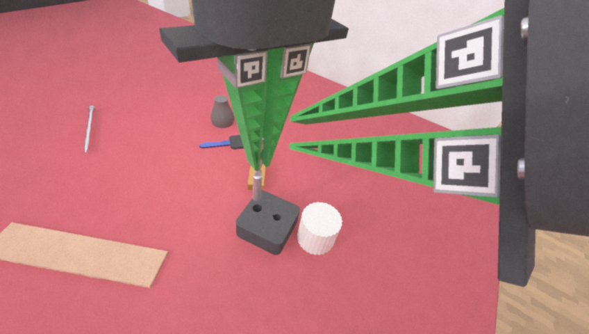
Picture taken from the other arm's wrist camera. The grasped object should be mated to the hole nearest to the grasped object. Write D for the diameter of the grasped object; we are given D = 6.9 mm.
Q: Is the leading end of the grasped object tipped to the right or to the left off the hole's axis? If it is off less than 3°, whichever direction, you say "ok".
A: ok

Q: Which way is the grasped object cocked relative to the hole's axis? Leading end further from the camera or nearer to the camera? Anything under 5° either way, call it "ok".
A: ok

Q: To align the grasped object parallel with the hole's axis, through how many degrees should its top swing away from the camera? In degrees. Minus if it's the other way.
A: 0

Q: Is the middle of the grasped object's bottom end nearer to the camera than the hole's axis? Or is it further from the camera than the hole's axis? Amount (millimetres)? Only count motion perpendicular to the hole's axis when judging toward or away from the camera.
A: further, 3.5 mm

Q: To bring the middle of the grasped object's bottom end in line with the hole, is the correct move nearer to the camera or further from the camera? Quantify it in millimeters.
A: nearer, 3.5 mm
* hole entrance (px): x=257, y=208
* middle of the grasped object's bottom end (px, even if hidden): x=256, y=198
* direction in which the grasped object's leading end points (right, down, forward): [-0.13, 0.69, 0.71]
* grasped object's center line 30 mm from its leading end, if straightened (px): x=257, y=174
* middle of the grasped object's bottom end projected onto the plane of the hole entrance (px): x=256, y=204
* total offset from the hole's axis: 3.6 mm
